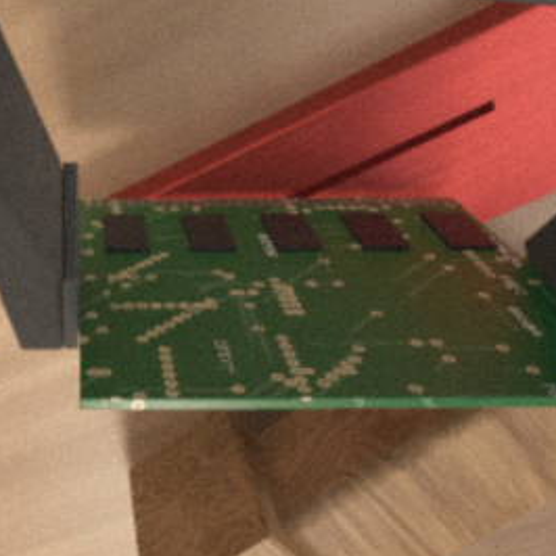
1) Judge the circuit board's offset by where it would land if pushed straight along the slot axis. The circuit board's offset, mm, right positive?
-8 mm

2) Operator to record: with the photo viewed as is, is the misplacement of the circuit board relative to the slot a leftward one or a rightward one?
Leftward

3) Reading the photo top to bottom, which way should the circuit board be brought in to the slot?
Toward the top

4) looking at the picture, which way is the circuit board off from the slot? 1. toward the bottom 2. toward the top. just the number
1

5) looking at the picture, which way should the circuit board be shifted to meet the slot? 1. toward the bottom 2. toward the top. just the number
2

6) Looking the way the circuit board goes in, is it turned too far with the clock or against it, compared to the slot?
With it

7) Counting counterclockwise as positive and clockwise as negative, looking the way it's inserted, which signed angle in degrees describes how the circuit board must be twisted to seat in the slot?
27°
